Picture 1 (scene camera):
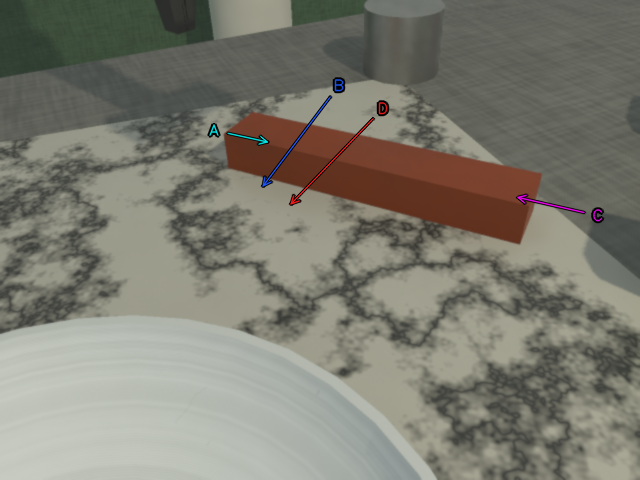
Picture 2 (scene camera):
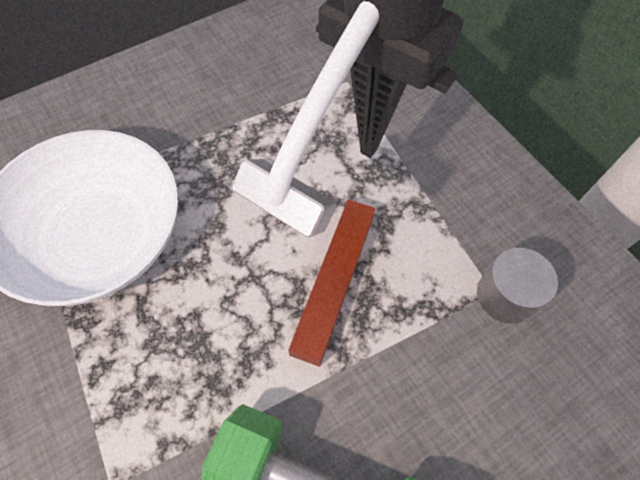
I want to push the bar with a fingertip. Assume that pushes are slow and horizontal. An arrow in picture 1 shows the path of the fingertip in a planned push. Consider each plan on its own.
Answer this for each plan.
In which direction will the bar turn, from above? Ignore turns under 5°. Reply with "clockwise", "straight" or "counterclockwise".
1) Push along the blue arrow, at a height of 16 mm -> counterclockwise
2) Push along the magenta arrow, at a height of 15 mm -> straight
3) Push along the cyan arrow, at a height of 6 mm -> straight
